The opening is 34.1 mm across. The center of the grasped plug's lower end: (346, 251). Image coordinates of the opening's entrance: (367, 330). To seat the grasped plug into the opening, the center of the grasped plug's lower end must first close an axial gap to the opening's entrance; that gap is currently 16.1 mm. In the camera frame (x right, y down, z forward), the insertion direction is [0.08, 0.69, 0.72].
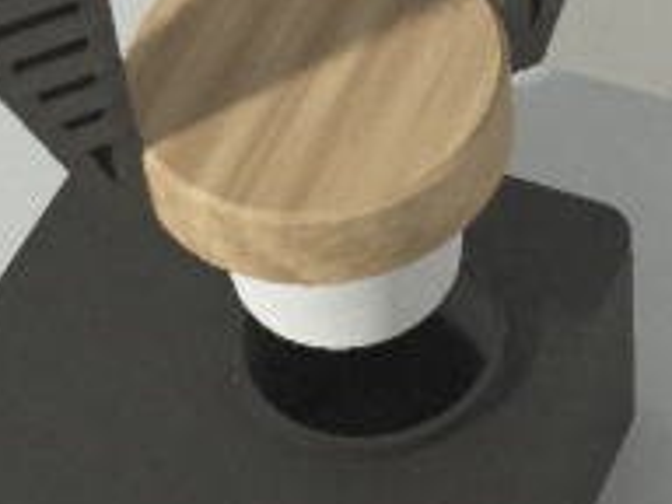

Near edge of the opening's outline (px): (383, 435)
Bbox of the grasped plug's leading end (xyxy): [232, 160, 460, 347]
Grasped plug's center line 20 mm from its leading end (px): (329, 156)
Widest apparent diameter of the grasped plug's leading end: 230 px
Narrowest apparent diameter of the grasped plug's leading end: 185 px
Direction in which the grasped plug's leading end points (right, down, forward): [0.09, 0.66, 0.74]
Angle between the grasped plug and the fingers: 11 degrees
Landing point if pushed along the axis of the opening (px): (357, 325)

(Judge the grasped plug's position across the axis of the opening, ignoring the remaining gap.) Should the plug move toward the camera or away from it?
toward

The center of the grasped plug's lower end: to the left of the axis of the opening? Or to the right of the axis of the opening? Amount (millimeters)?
1.3 mm left

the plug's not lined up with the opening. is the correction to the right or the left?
to the right

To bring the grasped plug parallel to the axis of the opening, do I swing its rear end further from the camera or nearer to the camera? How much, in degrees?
2 degrees further
